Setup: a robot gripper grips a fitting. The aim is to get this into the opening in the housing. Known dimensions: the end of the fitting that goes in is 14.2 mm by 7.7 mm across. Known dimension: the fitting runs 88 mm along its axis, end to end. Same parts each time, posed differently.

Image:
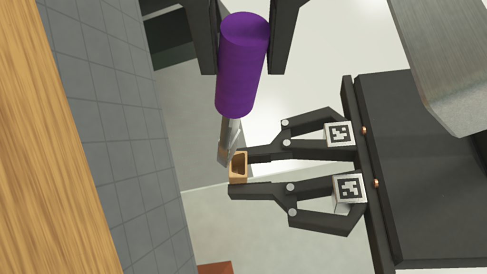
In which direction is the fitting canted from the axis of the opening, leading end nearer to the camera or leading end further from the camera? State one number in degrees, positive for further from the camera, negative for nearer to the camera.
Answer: -3
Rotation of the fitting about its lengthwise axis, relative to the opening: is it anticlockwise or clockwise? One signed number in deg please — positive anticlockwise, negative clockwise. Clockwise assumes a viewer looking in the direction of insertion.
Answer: -23
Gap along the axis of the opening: 1.18 cm

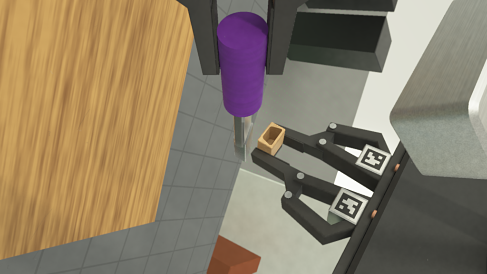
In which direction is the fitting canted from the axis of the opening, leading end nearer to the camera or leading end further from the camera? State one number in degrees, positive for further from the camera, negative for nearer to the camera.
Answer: 0
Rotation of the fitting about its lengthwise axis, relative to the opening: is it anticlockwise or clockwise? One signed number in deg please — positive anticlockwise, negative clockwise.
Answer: 18
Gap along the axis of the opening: 2.00 cm

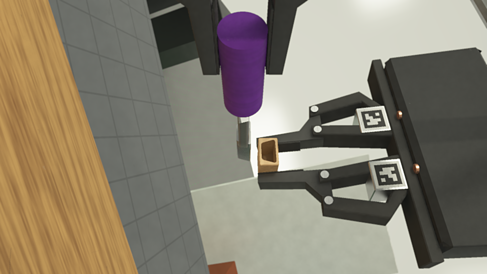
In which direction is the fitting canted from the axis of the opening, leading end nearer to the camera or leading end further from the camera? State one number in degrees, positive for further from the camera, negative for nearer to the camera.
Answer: 0
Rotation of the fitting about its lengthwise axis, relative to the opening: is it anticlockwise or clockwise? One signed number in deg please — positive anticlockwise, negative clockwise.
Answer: -1
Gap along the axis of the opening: 0.02 cm

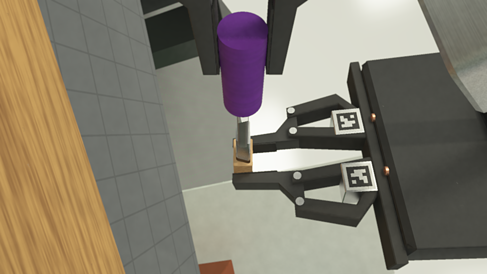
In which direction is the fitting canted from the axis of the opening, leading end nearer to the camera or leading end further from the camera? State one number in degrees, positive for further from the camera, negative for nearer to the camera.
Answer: 0
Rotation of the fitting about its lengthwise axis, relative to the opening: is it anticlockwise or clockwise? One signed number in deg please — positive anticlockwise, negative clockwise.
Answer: 0
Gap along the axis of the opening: 0.20 cm

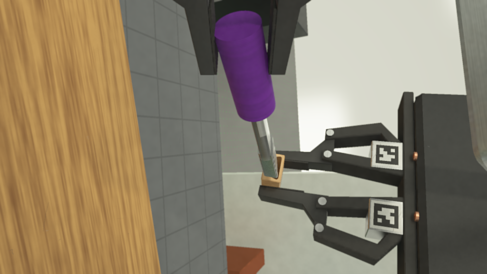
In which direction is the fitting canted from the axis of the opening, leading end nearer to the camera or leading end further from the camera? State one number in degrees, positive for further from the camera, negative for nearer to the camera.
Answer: -11
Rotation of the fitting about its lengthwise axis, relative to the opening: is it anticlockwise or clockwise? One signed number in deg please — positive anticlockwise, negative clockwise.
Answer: 13
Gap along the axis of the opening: 1.19 cm

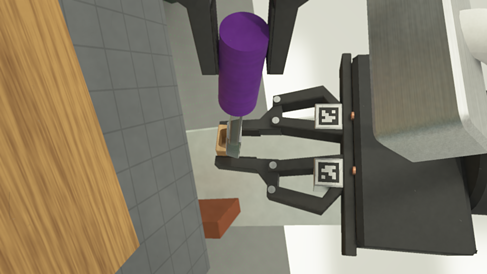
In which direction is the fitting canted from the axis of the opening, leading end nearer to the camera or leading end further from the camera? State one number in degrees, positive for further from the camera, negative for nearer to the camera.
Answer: -8
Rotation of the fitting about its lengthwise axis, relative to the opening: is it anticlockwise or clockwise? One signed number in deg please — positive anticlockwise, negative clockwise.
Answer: 5
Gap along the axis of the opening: 1.21 cm

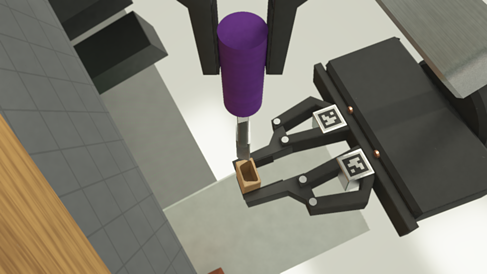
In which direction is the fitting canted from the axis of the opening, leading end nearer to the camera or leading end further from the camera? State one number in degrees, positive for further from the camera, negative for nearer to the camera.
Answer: 0
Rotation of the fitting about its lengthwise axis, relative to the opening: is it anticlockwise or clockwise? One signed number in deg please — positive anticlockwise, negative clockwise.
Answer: -18
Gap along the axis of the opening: 1.85 cm

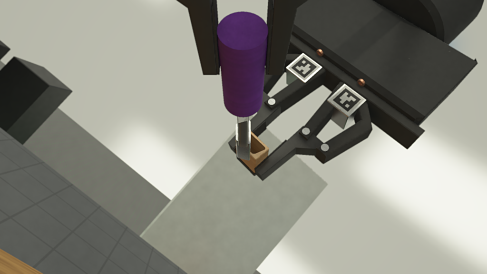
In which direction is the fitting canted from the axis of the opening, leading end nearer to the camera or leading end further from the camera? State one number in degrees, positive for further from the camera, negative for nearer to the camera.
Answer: 0
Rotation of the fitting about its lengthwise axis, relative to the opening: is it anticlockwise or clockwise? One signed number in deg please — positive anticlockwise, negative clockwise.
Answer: -42
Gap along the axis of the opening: 0.08 cm
